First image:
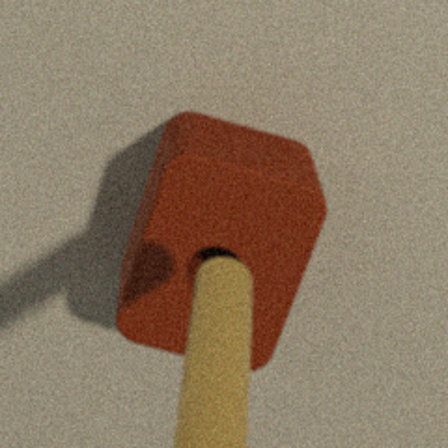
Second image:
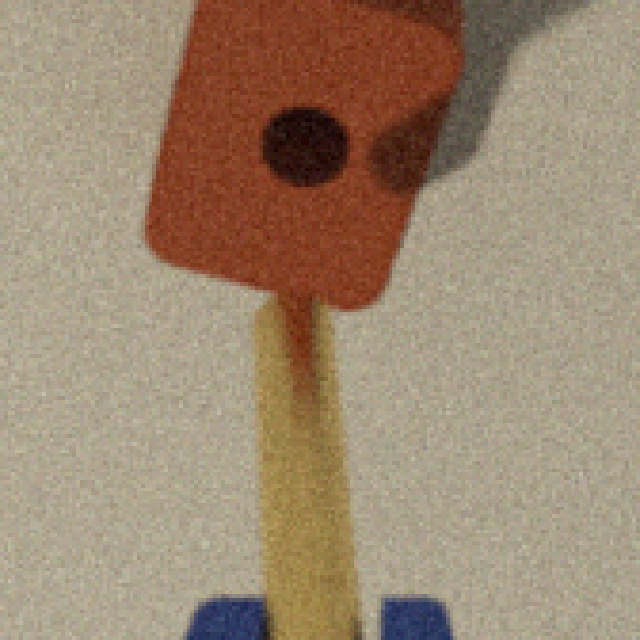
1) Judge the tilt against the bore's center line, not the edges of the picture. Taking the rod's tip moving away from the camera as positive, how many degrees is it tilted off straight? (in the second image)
3°
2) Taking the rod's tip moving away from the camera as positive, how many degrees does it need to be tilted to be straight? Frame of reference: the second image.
-3°
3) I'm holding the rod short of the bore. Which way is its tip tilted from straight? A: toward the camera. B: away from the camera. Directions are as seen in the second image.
B
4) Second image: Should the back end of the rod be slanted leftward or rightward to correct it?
It should be slanted leftward.
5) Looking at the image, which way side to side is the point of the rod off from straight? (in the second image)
Left
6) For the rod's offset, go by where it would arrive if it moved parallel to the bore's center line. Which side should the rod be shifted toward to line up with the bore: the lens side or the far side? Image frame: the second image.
the lens side
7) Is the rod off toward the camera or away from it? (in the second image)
away
